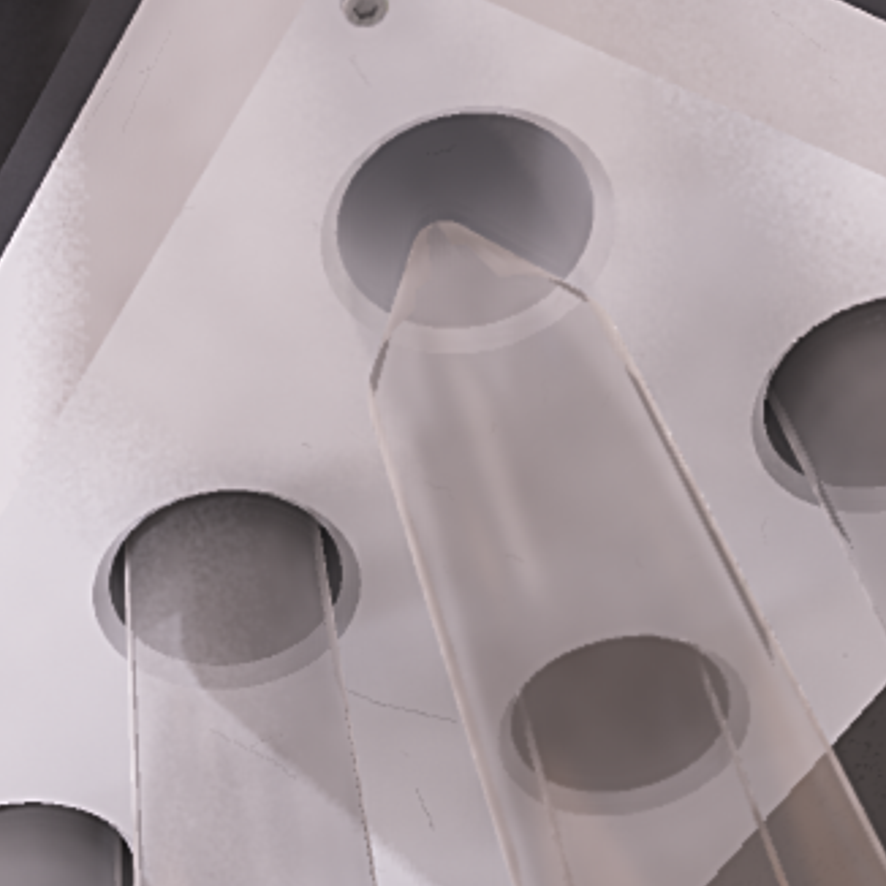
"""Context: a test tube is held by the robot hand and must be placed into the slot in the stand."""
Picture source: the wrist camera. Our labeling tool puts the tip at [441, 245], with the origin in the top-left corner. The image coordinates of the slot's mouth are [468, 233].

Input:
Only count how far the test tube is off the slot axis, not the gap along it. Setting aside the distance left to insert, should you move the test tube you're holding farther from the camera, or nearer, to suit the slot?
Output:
Farther

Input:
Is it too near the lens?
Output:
Yes

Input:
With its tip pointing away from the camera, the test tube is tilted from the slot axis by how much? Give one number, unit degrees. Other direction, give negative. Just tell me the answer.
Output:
-1

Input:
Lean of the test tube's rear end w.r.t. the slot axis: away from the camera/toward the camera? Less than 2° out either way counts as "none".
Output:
none
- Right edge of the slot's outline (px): [595, 196]
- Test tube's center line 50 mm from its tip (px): [585, 603]
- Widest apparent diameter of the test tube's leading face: 59 px
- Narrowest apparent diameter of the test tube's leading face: 47 px
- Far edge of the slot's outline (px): [499, 332]
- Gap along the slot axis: 7.7 mm
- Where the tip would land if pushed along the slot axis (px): [429, 204]
